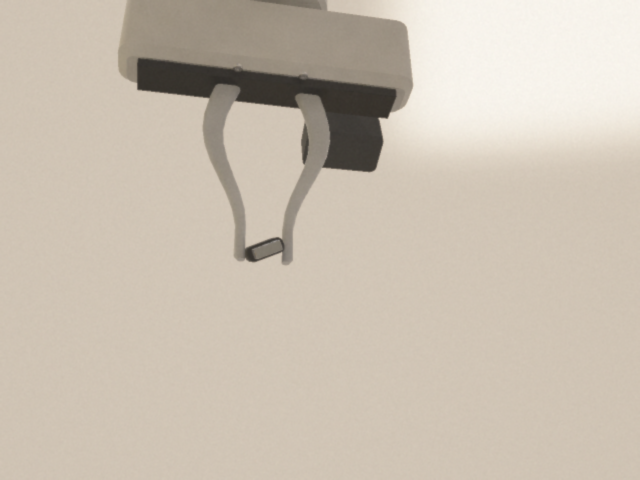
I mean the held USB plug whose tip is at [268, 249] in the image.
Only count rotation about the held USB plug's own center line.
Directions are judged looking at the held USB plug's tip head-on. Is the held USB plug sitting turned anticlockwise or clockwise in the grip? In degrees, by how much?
anticlockwise, 25°
